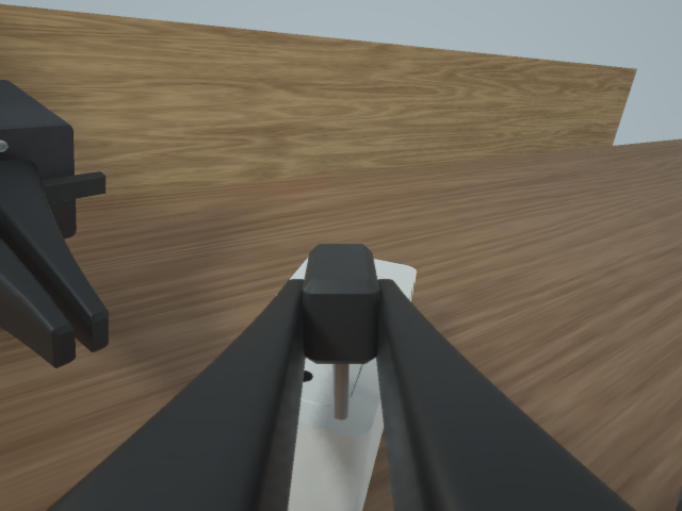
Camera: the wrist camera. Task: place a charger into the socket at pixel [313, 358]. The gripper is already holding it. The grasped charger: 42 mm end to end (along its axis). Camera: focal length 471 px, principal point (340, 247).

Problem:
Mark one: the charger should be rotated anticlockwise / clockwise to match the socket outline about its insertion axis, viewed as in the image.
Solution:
clockwise
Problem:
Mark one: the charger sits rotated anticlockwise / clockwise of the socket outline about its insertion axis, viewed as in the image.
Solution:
anticlockwise
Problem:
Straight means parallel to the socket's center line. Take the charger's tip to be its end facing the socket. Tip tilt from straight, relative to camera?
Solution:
5° toward the camera.
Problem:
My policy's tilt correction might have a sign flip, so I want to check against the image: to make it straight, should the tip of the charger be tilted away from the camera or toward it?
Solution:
The tip should be tilted away from the camera.
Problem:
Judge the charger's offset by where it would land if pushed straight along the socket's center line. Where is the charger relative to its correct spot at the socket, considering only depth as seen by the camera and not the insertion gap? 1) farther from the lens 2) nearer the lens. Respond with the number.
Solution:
2
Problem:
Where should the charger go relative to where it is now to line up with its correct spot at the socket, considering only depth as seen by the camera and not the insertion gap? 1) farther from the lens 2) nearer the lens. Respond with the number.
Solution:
1
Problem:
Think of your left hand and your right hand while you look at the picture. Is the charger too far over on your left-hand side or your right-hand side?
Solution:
It's too far over on the right-hand side.
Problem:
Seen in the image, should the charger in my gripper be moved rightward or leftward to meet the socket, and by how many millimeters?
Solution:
Leftward, 9 mm
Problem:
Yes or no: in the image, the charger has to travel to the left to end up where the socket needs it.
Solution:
Yes
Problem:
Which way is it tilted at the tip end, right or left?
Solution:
right
